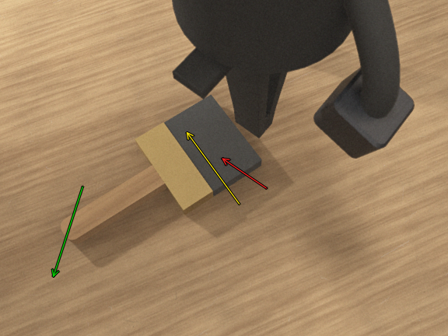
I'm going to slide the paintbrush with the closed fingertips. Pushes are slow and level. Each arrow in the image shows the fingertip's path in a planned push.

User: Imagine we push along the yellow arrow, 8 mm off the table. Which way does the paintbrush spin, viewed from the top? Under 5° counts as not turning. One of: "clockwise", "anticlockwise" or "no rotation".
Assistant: anticlockwise

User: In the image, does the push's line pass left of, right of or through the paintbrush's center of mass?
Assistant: Right of it

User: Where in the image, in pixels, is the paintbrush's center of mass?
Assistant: (173, 168)

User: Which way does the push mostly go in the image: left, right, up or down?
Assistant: up

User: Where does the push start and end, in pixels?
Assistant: From (239, 204) to (187, 132)
